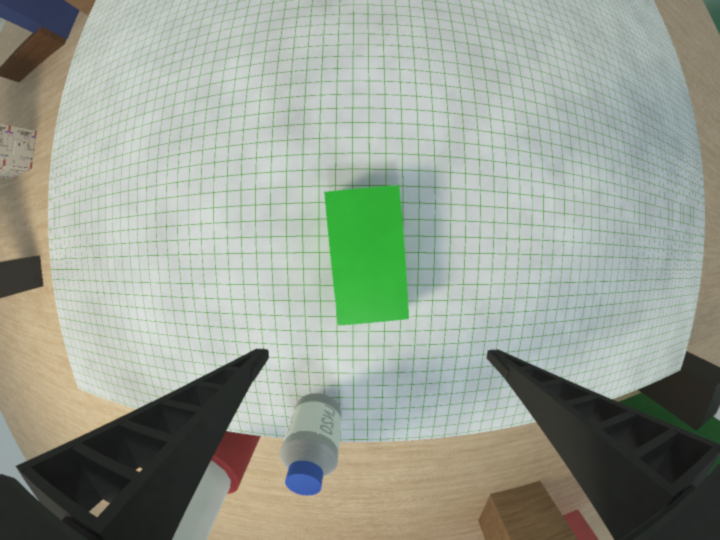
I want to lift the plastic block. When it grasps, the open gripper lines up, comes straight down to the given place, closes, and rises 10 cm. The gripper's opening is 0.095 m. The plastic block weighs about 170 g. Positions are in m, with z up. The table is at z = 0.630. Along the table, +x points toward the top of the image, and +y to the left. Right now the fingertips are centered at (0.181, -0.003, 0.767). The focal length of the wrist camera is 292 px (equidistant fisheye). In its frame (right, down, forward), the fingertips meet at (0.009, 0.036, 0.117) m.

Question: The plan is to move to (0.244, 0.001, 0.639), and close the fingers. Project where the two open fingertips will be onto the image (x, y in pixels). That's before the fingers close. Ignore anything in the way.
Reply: (307, 213) and (422, 215)

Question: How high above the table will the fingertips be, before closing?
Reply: 0.009 m

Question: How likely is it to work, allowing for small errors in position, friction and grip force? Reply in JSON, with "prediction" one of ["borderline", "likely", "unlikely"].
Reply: {"prediction": "likely"}

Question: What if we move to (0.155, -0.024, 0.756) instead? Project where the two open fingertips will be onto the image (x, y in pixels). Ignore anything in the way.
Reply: (323, 391) and (505, 385)

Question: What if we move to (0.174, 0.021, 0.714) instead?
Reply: (258, 324) and (413, 328)
